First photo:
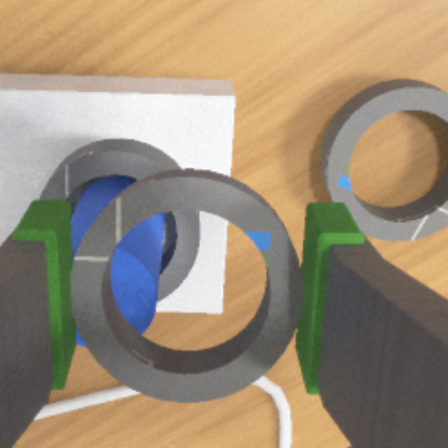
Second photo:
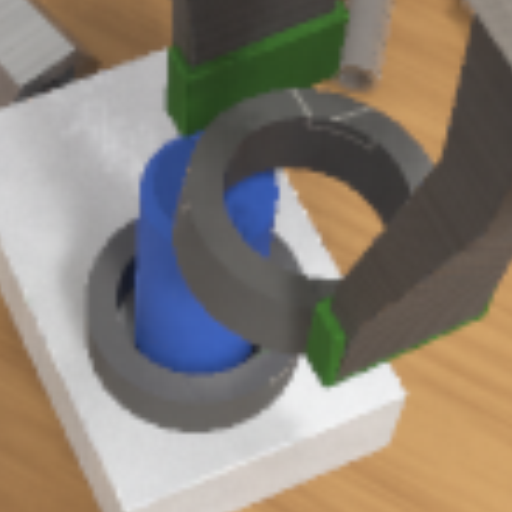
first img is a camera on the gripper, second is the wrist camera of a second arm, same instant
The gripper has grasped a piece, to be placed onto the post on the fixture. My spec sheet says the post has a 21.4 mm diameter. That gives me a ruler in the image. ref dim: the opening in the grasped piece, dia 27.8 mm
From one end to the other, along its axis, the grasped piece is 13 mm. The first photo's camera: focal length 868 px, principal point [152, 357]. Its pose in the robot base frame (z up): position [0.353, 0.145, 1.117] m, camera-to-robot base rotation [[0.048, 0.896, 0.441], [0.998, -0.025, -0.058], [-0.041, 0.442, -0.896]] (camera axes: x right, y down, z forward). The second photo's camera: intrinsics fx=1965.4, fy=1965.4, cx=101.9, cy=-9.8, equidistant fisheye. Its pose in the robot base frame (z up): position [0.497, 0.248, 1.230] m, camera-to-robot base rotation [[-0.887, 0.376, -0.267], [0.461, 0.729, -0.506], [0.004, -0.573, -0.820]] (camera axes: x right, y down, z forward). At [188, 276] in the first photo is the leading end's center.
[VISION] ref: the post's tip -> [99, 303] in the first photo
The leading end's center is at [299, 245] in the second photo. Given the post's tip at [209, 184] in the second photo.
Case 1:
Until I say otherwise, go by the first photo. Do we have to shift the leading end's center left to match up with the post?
Yes

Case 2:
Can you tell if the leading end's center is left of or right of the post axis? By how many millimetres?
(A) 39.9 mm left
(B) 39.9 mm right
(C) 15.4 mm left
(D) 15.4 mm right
D

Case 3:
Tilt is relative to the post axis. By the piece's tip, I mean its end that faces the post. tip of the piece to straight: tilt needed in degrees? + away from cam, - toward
-8°

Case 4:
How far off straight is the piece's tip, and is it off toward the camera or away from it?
8°, away from the camera

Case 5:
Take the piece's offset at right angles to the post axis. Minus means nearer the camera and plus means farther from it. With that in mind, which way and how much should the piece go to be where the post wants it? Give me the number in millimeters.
+8.7 mm

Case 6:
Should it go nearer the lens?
No
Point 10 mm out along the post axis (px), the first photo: [93, 325]
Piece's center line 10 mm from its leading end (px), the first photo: [186, 289]
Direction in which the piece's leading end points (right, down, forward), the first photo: [0.07, -0.31, 0.95]
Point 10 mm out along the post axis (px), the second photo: [213, 151]
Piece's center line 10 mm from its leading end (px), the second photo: [313, 208]
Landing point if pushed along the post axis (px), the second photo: [298, 254]
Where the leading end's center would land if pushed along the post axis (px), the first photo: [188, 270]

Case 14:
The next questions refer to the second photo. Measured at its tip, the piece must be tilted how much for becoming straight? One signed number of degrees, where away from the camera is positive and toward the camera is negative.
+6°

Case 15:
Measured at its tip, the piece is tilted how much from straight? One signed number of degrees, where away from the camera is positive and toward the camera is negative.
-6°

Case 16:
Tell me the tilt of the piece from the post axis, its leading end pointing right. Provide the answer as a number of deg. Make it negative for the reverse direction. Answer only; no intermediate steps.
-6

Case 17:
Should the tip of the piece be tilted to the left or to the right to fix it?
The tip should be tilted to the right.
